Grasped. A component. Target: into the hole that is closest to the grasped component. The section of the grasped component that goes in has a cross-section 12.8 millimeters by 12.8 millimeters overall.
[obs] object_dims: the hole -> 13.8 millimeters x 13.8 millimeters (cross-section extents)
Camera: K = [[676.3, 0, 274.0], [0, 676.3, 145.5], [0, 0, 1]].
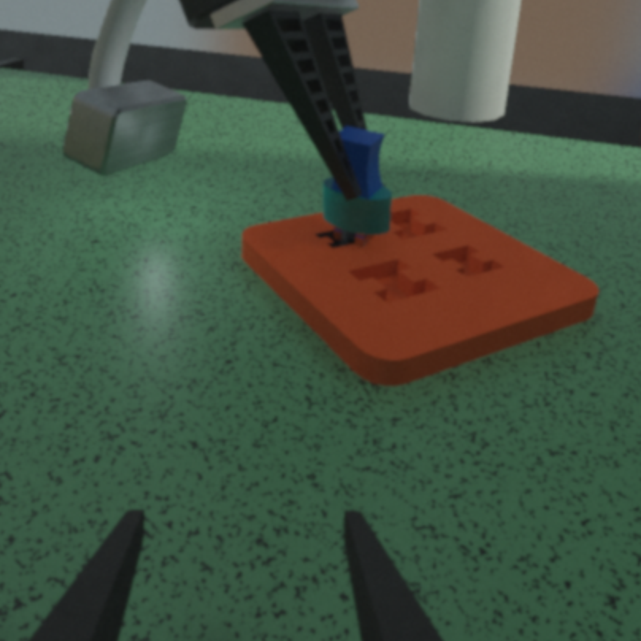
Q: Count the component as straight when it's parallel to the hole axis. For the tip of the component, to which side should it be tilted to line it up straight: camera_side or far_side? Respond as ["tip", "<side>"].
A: ["tip", "camera_side"]
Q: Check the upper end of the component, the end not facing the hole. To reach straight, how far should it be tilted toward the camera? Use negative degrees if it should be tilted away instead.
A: -6°
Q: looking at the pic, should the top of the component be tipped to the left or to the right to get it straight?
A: right
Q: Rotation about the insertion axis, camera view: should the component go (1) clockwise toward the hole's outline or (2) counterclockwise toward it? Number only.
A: 1
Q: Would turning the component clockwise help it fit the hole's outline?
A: Yes.
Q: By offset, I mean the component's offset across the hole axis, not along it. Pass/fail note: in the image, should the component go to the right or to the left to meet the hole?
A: To the left
